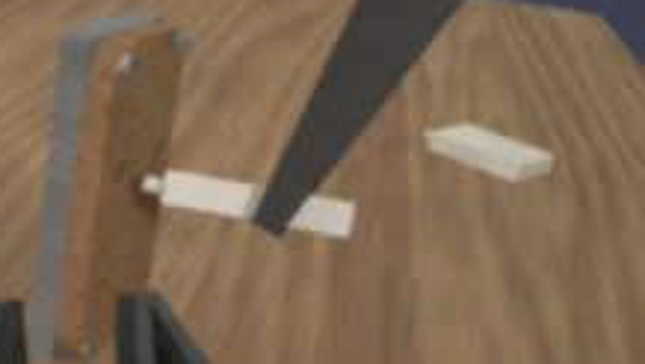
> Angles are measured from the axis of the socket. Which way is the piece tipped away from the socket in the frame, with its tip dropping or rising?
dropping
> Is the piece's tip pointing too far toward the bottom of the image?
Yes
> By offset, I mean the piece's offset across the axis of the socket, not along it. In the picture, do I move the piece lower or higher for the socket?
Move it higher in the picture.
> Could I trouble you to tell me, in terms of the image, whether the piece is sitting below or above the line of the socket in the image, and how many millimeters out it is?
Below, 5.7 mm
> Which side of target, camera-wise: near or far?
Far.
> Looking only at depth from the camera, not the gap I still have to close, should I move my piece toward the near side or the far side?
Toward the near side.
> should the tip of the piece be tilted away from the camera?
yes
